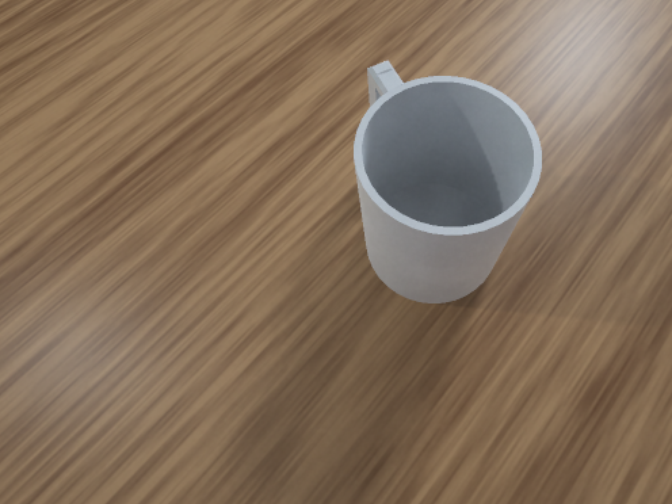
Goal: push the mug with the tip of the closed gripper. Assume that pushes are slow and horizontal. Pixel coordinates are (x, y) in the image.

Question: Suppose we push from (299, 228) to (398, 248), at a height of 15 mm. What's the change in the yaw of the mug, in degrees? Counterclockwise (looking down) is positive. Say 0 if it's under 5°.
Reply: 13
